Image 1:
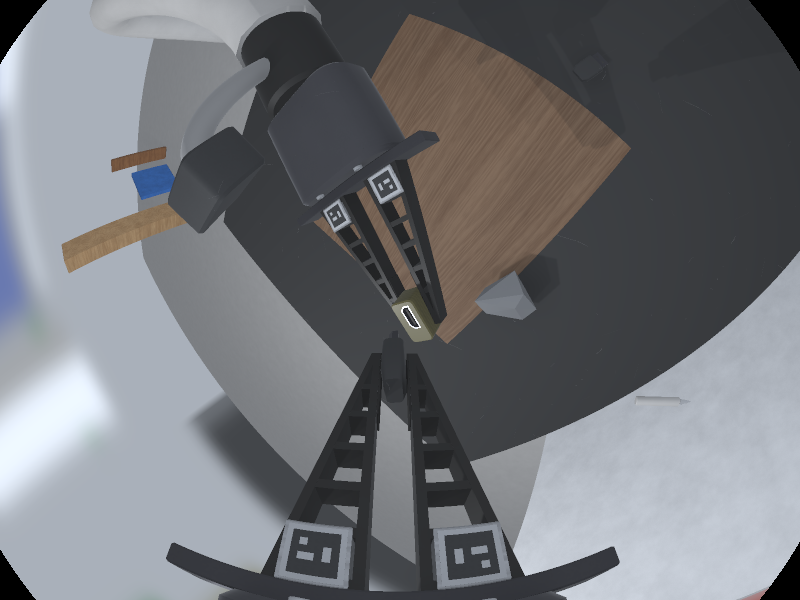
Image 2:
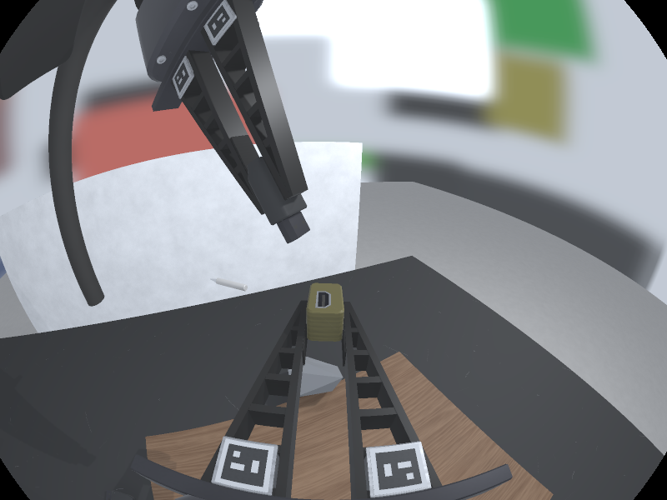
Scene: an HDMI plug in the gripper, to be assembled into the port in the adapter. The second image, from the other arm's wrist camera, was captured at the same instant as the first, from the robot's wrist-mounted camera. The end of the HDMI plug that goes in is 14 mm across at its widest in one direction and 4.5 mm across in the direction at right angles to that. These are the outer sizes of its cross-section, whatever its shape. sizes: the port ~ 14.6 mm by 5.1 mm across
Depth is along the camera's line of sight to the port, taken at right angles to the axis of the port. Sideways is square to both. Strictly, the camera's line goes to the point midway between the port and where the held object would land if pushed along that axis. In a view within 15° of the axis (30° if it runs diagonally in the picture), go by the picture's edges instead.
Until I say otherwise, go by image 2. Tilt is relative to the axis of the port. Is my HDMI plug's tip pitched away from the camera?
No.

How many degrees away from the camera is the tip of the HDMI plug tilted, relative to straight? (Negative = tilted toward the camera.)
-6.3°

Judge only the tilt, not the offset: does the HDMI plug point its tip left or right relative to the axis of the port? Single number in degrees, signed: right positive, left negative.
28.3

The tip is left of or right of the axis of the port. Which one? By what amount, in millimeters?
left, 10.1 mm

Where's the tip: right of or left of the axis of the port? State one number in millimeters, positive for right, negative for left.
-10.1

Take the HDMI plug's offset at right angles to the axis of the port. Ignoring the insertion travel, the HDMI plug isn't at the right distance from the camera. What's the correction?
Move it farther from the camera.

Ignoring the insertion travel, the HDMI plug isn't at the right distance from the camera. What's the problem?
It's too close to the camera.

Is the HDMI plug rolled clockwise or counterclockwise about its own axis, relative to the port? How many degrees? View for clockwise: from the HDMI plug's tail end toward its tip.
clockwise, 26.1 degrees
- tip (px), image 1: (394,342)
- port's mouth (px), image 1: (410,317)
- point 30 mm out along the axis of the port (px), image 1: (386,351)
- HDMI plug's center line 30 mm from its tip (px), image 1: (394,383)
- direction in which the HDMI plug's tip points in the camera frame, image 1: [0.00, -0.44, 0.90]
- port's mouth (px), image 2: (323,299)
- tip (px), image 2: (300,235)
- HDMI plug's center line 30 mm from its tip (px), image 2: (266,170)
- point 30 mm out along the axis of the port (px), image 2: (325,236)
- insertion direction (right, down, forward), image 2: [-0.04, 0.95, 0.31]
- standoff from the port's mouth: 31.0 mm
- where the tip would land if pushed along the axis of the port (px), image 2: (301,303)
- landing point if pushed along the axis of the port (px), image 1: (419,307)
